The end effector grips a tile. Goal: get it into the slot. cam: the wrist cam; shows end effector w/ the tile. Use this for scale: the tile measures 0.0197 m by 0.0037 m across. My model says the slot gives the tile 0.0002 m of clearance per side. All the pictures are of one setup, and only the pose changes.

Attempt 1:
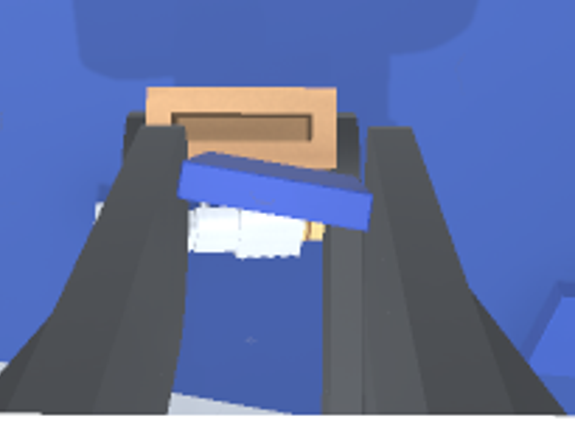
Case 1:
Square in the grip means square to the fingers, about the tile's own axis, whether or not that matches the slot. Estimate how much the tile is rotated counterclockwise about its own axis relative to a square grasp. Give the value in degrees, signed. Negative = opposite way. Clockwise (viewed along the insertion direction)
-9.3
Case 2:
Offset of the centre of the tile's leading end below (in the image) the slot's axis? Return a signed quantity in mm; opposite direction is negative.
7
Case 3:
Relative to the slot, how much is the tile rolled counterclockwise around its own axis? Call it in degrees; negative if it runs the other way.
-9.3
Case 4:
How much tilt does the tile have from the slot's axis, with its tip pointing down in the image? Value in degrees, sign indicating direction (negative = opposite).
-2.1
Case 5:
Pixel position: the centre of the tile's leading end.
[279, 177]
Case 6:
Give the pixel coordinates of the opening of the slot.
[241, 127]

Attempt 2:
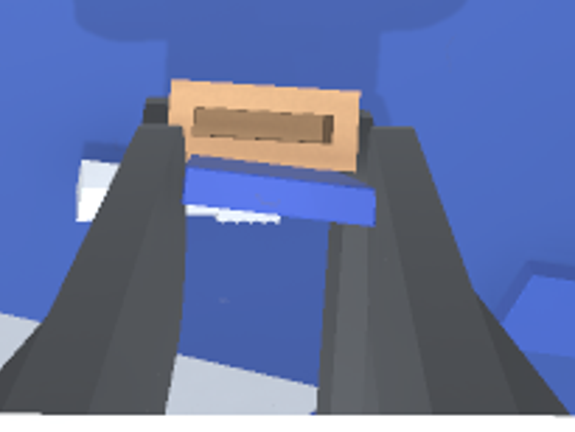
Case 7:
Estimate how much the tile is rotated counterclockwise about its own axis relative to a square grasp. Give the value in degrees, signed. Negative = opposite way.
-6.5
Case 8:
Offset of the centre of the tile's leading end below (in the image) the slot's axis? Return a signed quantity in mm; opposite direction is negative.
7
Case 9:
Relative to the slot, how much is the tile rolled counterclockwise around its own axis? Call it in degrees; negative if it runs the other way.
-3.2
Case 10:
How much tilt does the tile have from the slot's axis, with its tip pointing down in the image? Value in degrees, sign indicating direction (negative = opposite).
0.0
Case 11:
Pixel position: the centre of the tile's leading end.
[262, 176]
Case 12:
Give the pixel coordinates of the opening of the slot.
[263, 125]

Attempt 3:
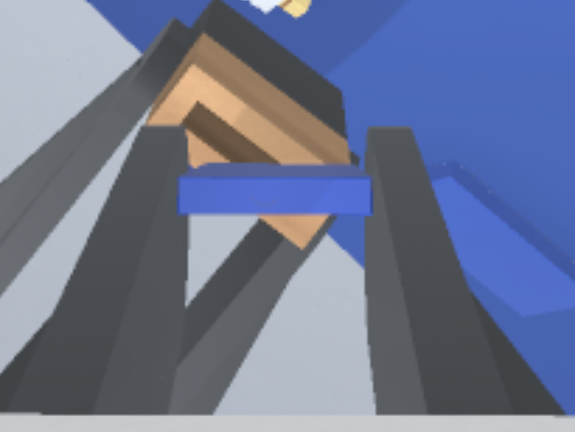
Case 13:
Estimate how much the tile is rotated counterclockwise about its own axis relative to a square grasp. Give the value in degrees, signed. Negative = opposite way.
0.0
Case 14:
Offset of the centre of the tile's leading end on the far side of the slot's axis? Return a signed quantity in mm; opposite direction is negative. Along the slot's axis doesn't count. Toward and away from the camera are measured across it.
2
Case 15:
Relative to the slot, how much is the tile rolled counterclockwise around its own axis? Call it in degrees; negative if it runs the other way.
37.1
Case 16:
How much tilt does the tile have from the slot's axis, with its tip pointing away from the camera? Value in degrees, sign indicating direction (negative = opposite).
15.8
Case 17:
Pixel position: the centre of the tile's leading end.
[279, 177]
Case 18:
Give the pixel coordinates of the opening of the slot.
[247, 157]

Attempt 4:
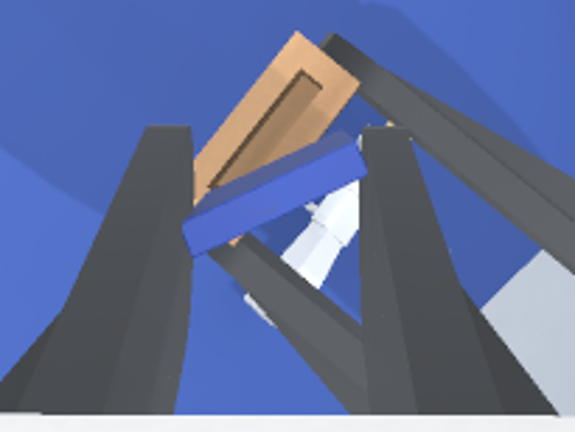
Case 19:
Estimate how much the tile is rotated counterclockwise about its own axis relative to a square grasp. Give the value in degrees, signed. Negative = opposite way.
24.7
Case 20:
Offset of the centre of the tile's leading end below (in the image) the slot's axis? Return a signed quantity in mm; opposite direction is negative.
5
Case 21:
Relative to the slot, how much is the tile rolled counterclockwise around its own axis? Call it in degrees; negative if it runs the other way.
-26.7
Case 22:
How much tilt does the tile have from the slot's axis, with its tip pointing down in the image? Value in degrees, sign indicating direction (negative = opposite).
-2.1
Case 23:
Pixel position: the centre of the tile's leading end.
[280, 173]
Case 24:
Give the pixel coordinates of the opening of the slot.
[265, 136]

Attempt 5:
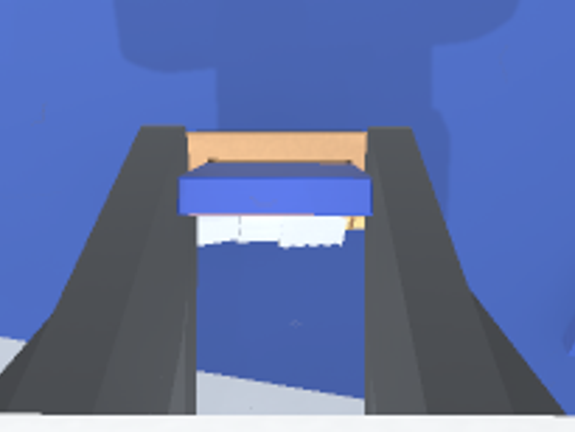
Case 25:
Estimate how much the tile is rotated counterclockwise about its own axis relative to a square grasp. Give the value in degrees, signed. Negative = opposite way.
0.0
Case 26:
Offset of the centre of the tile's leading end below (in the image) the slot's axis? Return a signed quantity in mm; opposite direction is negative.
0
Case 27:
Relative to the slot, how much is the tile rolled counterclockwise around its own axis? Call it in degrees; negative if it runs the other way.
0.0
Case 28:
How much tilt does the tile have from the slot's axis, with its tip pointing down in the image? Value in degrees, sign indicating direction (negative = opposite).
-0.1
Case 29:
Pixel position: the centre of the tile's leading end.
[279, 177]
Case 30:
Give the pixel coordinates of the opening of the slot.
[279, 174]

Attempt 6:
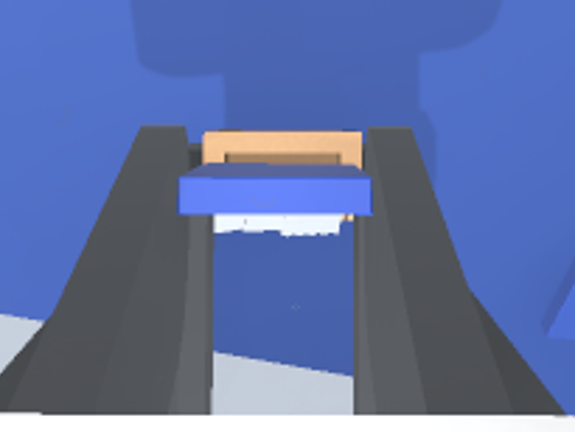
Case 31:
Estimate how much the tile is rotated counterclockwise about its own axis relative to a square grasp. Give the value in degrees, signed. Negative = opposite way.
0.0
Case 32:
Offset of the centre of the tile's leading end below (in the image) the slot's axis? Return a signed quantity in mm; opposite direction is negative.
0
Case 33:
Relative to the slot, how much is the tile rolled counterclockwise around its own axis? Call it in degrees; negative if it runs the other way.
0.0
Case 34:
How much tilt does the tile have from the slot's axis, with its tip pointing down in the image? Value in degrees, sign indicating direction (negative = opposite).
0.0
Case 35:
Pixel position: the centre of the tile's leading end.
[279, 177]
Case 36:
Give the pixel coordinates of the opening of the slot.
[282, 165]

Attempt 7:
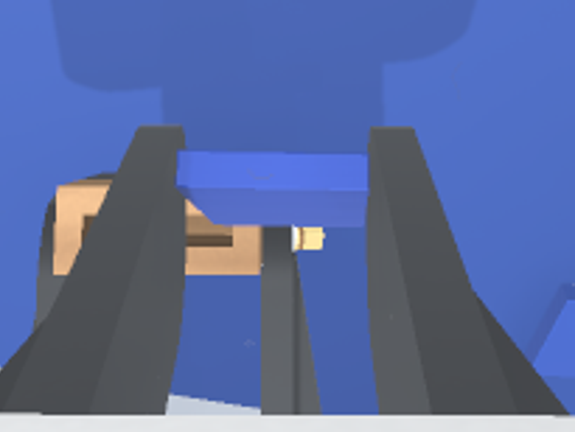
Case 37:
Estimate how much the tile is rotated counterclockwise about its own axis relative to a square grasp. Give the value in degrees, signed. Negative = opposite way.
-1.0
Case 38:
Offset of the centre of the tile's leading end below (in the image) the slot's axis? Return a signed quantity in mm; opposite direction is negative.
-2
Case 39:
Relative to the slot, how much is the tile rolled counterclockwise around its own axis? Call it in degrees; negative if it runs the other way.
-0.9
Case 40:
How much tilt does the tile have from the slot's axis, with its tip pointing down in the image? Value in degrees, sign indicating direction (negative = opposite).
8.7
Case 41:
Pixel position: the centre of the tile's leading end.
[289, 211]
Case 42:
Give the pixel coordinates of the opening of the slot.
[157, 230]
